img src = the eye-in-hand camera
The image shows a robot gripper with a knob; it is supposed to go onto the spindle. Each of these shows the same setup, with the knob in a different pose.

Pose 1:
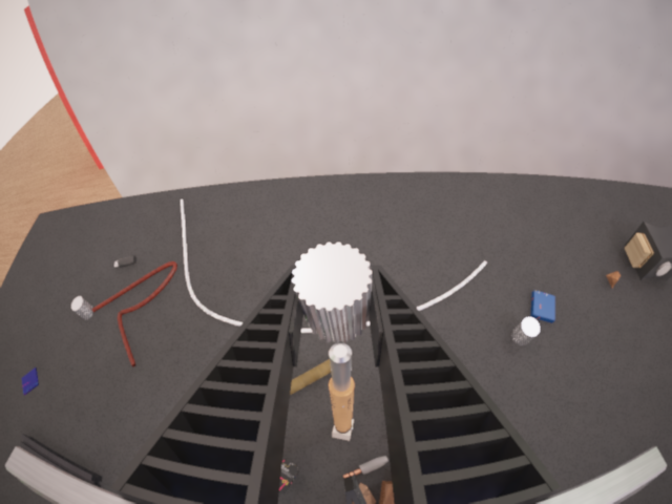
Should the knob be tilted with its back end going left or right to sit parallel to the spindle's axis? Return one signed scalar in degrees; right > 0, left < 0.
3

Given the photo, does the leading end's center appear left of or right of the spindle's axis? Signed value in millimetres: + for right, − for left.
-0.2

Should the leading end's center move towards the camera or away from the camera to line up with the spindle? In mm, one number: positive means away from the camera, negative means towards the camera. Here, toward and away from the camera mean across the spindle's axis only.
1.5
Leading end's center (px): (337, 314)

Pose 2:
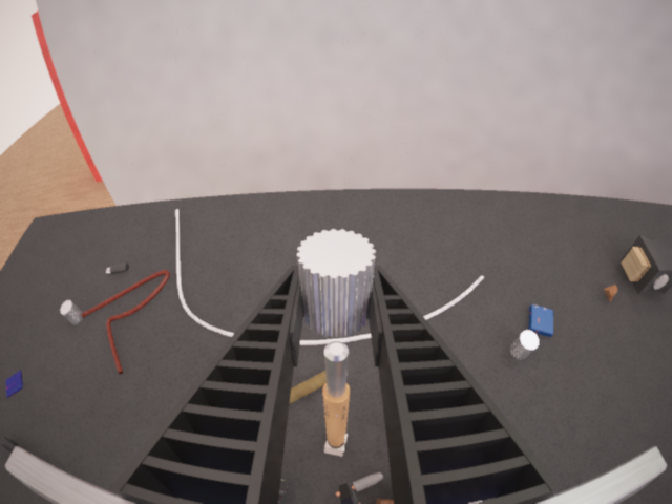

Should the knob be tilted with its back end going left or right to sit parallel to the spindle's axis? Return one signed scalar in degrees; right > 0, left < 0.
0

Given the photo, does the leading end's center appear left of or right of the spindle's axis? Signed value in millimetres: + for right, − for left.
-0.1

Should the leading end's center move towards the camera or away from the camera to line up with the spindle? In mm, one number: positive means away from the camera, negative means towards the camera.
2.0
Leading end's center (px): (336, 312)

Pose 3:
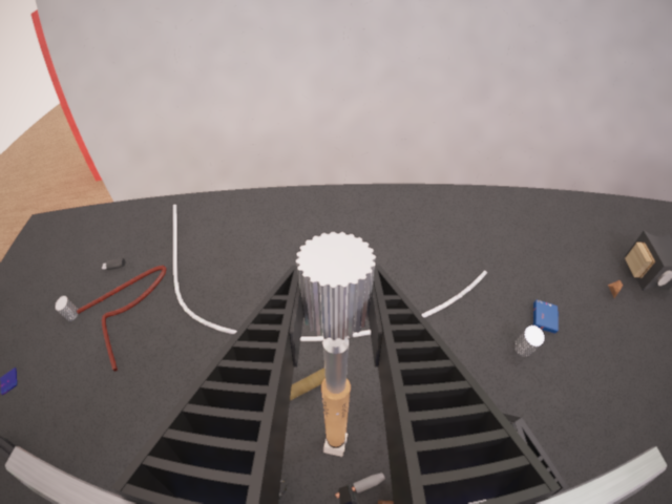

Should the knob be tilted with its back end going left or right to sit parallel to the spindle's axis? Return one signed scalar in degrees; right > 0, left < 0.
0

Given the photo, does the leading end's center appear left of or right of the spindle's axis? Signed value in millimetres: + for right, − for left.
0.0

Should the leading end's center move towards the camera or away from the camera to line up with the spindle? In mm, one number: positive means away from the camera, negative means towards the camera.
0.0
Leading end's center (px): (335, 313)

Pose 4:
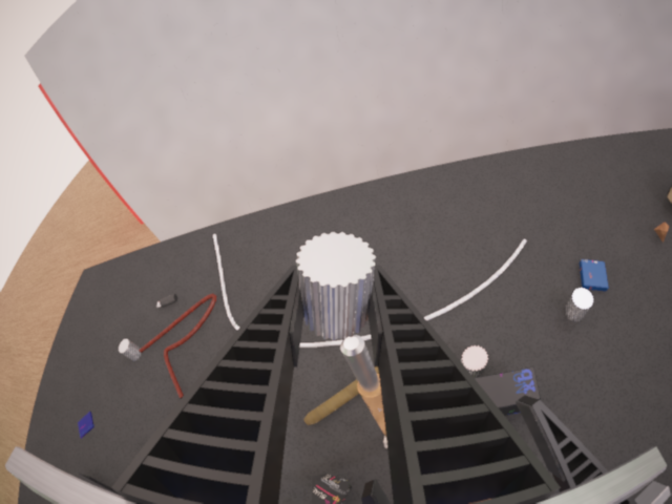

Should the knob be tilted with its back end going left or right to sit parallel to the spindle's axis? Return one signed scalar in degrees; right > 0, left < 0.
-14

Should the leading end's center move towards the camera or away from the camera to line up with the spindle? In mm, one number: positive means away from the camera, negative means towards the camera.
1.6
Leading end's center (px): (335, 313)

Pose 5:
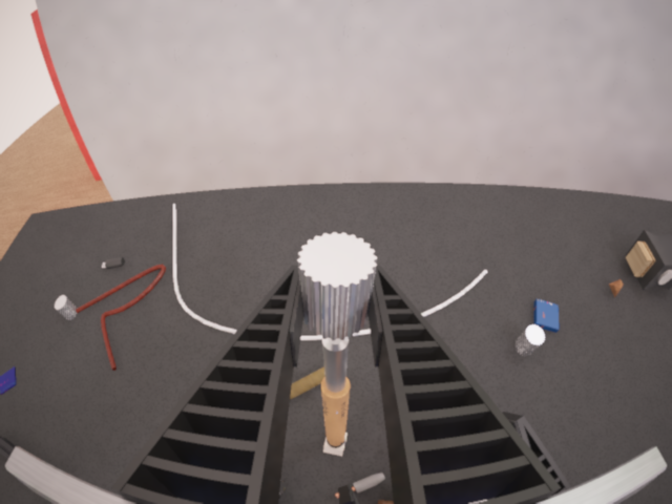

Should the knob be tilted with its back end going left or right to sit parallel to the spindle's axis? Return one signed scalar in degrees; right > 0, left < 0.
-1

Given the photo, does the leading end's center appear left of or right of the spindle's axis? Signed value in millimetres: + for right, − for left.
0.0

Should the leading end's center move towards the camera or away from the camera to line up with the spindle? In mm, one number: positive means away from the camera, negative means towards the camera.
0.0
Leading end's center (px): (335, 313)
